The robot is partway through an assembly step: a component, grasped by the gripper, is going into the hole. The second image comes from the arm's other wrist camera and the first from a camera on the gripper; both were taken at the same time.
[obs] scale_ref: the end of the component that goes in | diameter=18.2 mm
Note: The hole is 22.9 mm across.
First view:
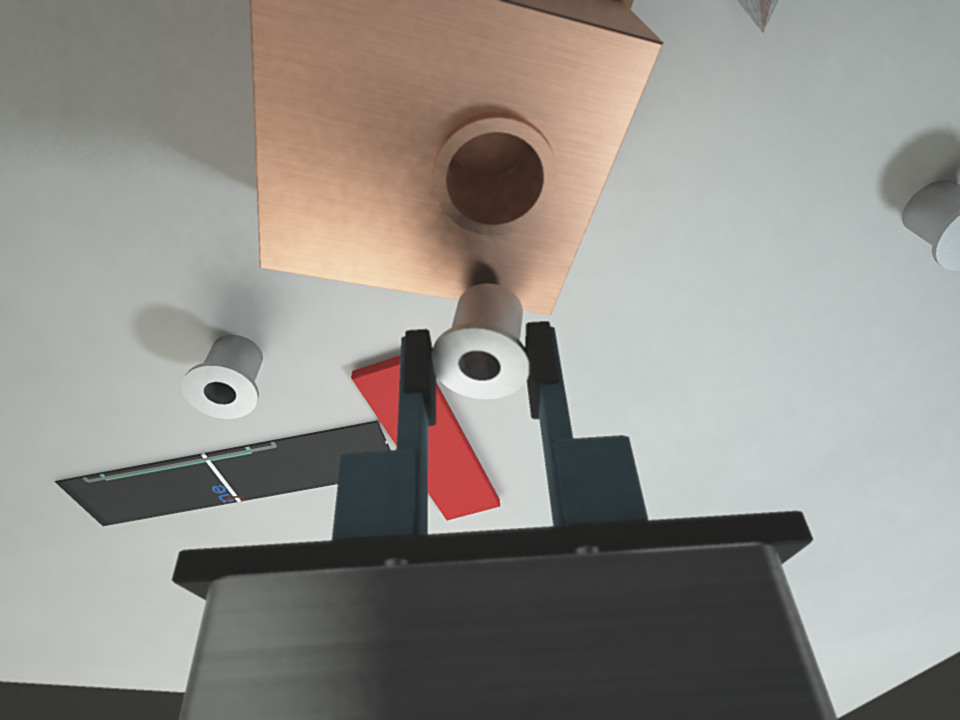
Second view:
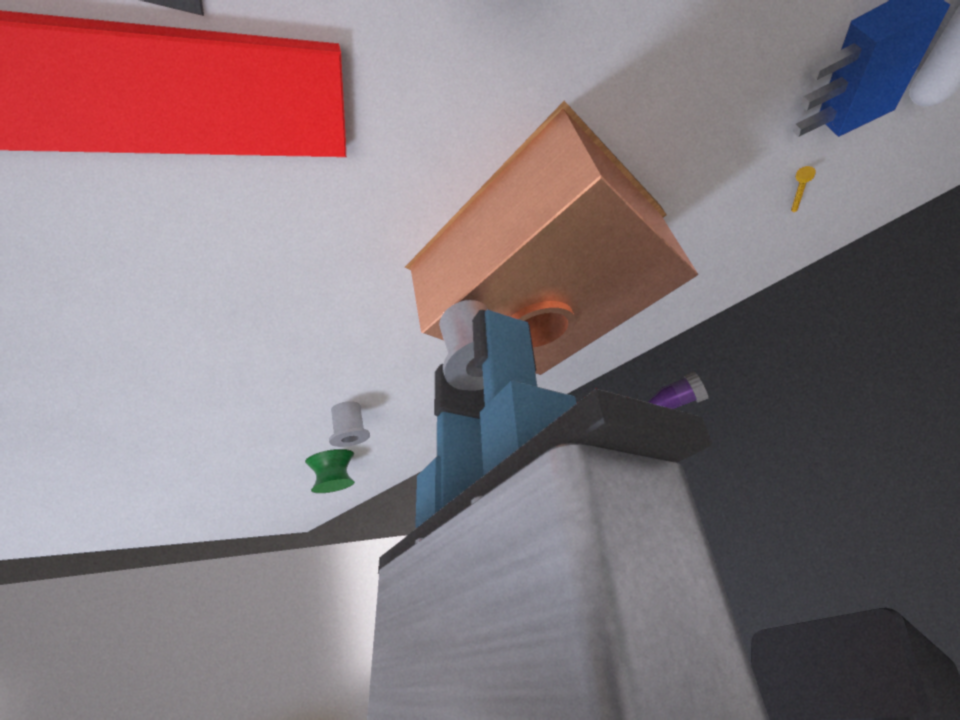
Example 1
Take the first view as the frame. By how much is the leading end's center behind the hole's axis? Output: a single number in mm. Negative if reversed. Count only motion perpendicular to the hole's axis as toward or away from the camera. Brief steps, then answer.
The first view: leading end at (490, 310), hole at (495, 181)
The second view: leading end at (465, 320), hole at (540, 331)
Let g be the gap along the axis, d the offset away from the first view's camera, and s the offset to the right in the first view
s ≈ -4.7 mm
In the first view it looks 33.2 mm out along the axis: 0.44 g + 0.9 d + 0.03 s = 33.2
In the second view it looks -12.1 mm out along the axis: 0.84 g - 0.36 d + 0.4 s = -12.1
Solving: g = 3.1 mm, d = 35.5 mm
=> 35.5

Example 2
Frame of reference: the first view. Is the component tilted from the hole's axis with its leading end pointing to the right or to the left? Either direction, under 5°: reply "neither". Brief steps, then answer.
Leading end at (490, 310)
20 mm back along its center line: (480, 361)
If it were straight, that would be at (494, 360)
The difference has a component of 14.0 px to the left
At about 4.02 px/mm, that's 14.0 / 4.02 = 3.5 mm
Its rear end leans asin(3.5 / 20) = 10° that way, so its leading end points to the right
=> Right
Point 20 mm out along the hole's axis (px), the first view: (501, 225)
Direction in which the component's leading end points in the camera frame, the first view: [0.13, -0.70, 0.71]
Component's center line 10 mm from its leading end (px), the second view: (472, 340)
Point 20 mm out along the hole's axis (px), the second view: (554, 373)
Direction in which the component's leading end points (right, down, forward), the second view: [-0.27, -0.72, 0.63]
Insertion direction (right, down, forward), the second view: [-0.20, -0.83, 0.52]
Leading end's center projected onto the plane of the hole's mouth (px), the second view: (463, 313)
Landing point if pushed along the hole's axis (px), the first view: (489, 303)
